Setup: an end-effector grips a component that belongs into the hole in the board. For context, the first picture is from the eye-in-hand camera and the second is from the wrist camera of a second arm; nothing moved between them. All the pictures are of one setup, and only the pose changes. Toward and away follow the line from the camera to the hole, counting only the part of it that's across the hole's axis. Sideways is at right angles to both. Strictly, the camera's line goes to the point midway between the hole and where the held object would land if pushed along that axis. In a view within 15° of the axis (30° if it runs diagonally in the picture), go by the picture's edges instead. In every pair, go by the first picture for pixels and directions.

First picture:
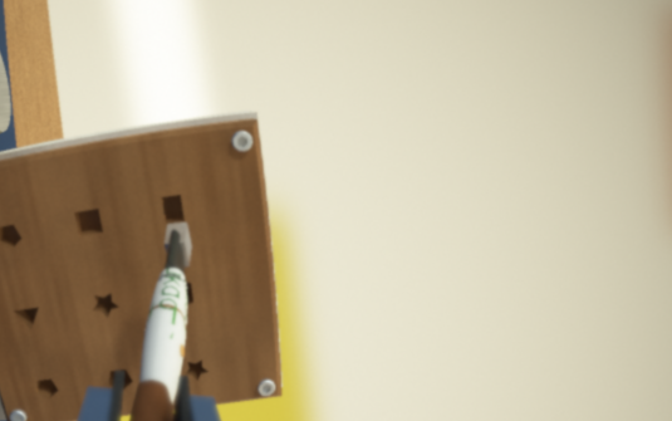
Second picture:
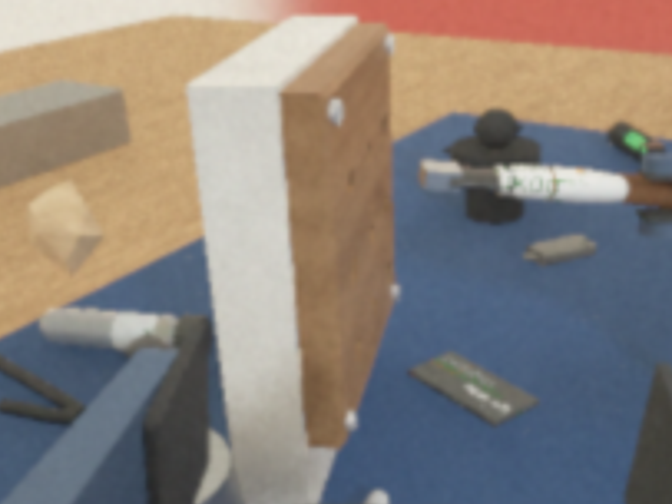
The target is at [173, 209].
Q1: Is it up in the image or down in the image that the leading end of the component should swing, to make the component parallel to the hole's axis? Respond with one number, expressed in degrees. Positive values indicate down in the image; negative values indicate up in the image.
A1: 20.5

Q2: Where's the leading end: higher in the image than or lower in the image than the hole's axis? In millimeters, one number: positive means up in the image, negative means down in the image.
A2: -3.0
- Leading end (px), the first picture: [179, 234]
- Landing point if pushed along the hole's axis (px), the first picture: [177, 219]

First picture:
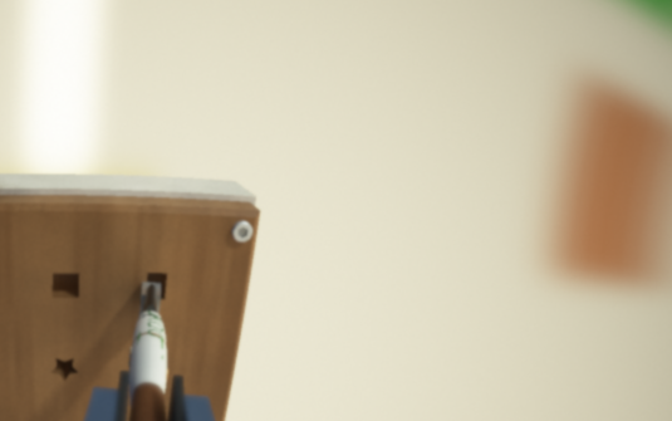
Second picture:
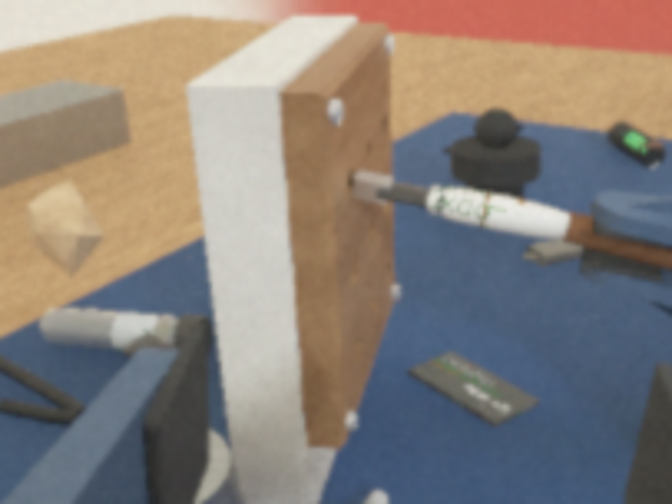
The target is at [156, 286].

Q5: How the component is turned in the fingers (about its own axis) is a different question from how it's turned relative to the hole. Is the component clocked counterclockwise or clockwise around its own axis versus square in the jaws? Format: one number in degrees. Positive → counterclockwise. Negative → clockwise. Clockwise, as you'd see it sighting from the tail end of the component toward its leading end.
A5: -1.3

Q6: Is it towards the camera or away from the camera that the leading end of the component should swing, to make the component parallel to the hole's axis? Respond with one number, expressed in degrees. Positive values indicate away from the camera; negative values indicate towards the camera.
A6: -5.0

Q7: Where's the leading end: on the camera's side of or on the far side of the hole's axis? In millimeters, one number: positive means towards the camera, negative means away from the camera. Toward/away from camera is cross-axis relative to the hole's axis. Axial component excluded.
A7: -1.3
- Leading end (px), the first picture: [150, 294]
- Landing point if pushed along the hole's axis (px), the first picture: [149, 293]

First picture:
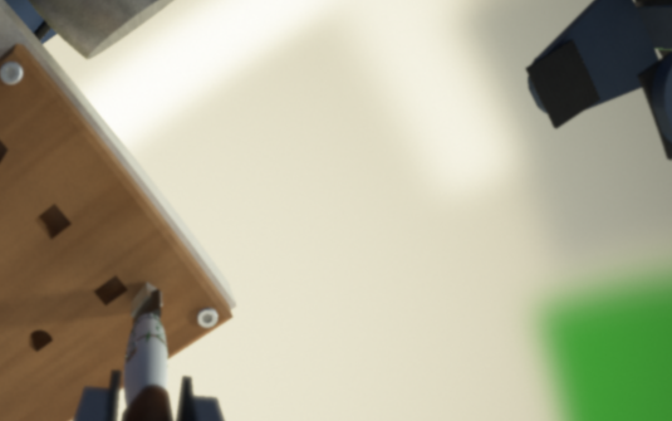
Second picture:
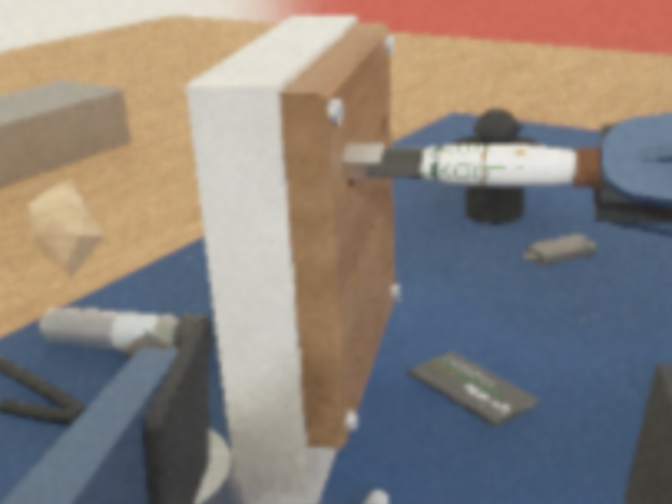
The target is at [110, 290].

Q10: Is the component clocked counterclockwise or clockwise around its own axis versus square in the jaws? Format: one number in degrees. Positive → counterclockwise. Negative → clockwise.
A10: -31.0

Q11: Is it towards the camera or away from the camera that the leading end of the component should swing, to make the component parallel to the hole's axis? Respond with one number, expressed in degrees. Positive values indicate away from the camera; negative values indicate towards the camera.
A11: 0.0

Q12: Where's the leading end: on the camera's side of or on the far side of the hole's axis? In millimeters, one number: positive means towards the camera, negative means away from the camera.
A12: -0.8
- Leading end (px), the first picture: [146, 296]
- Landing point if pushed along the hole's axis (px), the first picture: [146, 296]
